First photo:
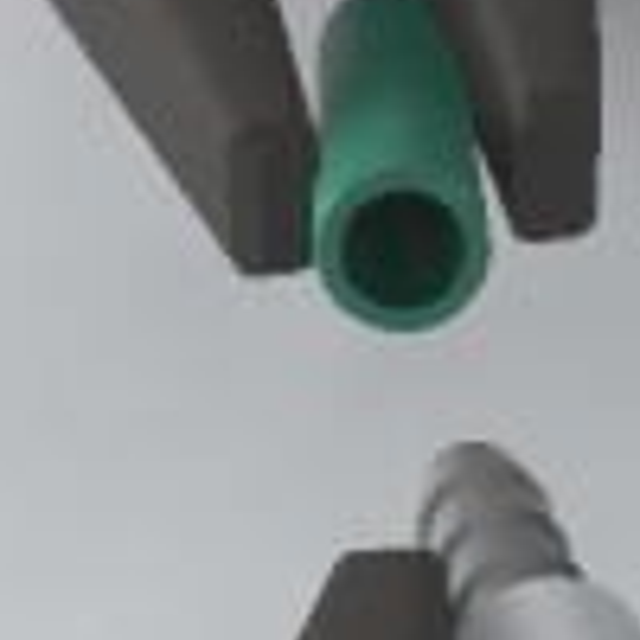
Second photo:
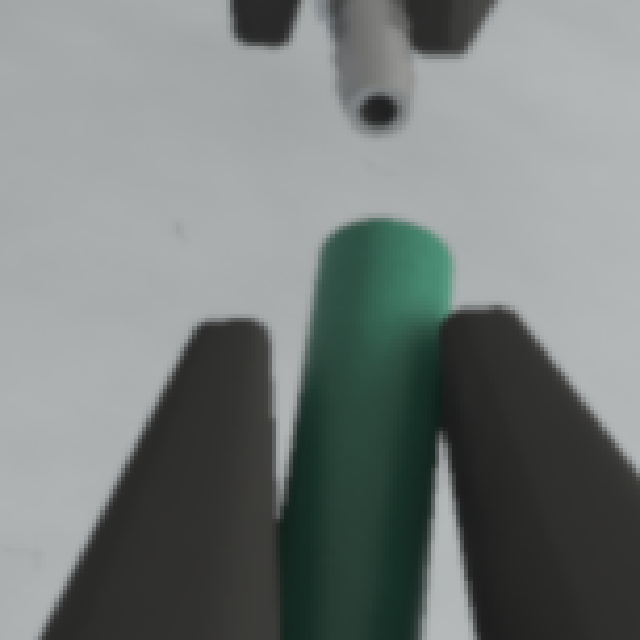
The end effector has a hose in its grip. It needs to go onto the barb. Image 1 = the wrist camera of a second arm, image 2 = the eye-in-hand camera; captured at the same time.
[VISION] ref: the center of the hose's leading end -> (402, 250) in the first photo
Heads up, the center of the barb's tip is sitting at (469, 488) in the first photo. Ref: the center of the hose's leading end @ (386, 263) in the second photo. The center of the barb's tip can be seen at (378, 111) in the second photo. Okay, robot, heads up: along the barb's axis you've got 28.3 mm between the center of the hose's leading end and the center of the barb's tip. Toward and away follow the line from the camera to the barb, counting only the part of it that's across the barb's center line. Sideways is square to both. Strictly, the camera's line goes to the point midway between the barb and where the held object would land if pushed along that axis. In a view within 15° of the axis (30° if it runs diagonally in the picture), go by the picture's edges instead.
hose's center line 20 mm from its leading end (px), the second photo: (366, 433)
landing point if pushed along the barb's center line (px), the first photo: (484, 437)
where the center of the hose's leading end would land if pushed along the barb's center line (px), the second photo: (367, 84)

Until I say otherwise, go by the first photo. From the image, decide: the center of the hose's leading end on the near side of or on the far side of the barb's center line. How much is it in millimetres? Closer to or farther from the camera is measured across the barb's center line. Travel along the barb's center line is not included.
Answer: 3 mm to the near side

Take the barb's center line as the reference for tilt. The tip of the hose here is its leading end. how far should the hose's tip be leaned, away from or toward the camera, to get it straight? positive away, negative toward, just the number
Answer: +9.0°

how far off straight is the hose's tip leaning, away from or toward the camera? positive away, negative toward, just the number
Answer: -9.0°
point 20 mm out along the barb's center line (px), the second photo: (392, 233)
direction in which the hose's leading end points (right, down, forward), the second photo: [0.13, -0.75, 0.65]
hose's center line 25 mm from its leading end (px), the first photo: (396, 148)
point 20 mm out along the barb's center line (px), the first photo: (411, 348)

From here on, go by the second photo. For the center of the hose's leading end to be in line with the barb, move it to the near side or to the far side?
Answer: far side
